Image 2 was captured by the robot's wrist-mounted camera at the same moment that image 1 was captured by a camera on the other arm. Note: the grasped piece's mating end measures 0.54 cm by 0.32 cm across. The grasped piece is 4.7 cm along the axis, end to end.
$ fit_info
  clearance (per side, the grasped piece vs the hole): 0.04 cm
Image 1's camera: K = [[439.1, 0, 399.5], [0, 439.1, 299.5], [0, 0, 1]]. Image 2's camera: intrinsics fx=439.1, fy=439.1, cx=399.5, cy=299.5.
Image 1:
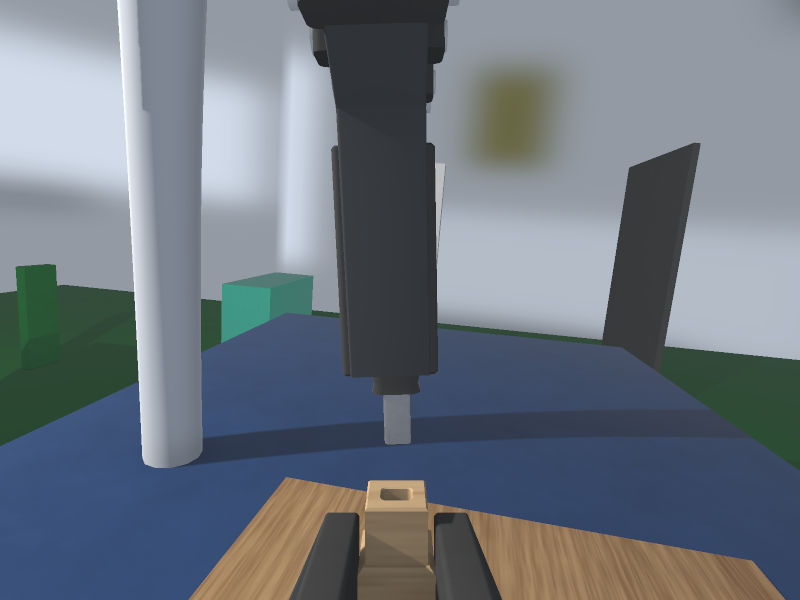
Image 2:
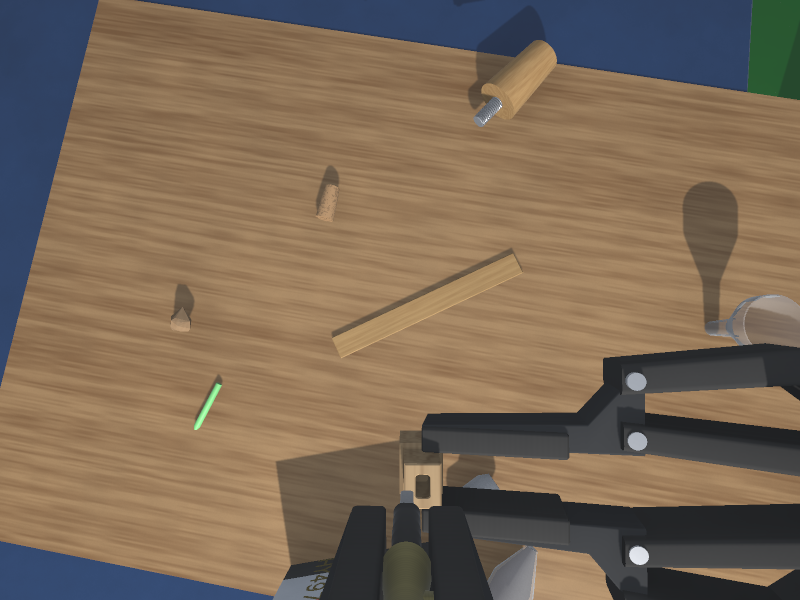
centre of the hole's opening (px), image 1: (396, 493)
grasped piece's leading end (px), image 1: (397, 440)
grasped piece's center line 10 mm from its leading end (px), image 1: (396, 395)
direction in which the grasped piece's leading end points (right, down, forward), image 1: [0.03, 0.99, 0.16]
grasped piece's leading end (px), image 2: (407, 501)
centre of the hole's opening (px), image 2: (422, 486)
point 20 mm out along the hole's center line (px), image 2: (426, 523)
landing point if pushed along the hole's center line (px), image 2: (407, 485)
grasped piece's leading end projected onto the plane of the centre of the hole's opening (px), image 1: (397, 481)
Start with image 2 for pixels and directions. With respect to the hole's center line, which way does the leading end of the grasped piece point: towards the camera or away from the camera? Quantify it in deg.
towards, 2 degrees
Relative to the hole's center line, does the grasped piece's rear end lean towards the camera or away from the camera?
away
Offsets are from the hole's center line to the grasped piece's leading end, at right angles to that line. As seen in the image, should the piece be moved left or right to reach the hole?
Right
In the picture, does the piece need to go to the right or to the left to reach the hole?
It needs to go to the right.
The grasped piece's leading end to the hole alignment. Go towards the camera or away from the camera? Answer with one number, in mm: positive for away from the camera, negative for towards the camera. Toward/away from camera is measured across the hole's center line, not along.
+0.4
